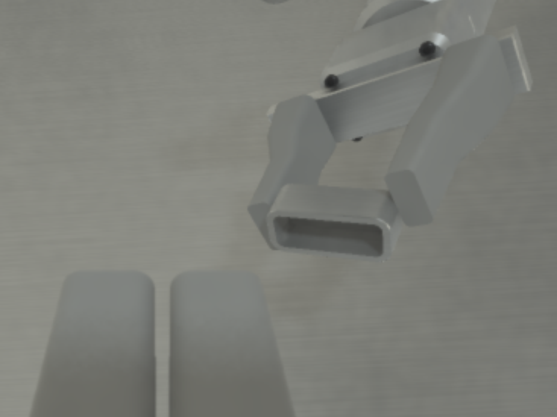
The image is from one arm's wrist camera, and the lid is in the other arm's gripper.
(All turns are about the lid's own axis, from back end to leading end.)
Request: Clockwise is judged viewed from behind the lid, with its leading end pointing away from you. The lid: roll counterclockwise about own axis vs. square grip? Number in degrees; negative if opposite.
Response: 19

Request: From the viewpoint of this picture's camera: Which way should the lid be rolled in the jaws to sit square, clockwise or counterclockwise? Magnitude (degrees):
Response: counterclockwise, 19 degrees

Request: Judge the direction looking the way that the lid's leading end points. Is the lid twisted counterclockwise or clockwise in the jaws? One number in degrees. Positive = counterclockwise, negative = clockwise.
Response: 19

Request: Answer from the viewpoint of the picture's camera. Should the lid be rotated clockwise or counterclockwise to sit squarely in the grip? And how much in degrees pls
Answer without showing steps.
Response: counterclockwise, 19 degrees
